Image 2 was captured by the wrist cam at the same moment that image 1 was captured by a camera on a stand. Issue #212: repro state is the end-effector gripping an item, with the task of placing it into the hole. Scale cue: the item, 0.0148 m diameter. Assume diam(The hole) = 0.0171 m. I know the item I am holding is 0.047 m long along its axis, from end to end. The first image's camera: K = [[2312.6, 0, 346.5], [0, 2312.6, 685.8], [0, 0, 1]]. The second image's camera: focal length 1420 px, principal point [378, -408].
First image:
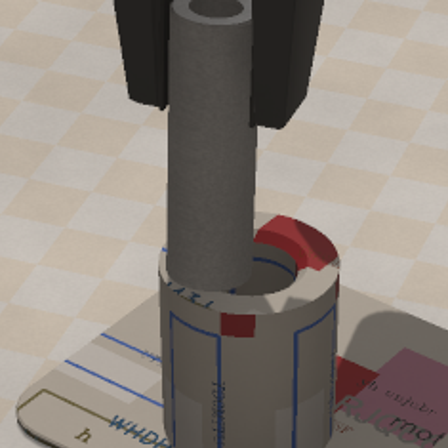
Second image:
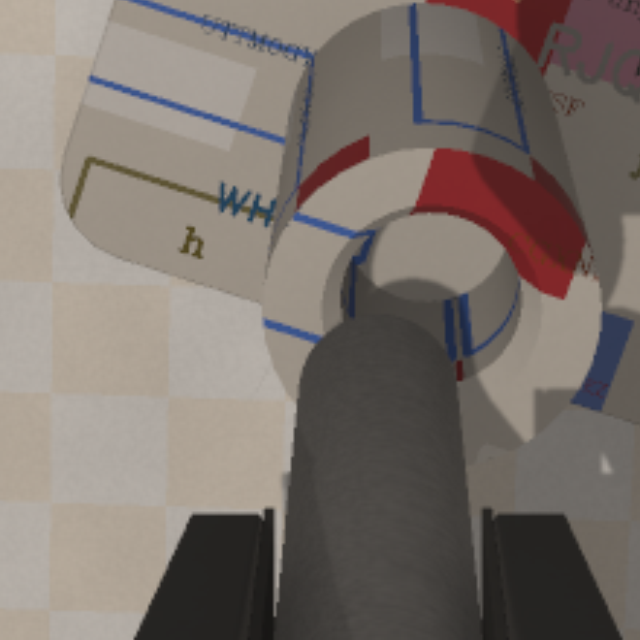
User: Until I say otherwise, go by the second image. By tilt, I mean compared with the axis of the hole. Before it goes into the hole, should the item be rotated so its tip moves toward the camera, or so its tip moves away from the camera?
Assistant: It should be rotated so its tip moves toward the camera.
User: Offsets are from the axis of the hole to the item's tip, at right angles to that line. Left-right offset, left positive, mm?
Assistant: 5.1 mm
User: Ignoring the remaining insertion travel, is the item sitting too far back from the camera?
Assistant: Yes.
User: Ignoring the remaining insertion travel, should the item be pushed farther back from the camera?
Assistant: No.
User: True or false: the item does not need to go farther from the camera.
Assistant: True
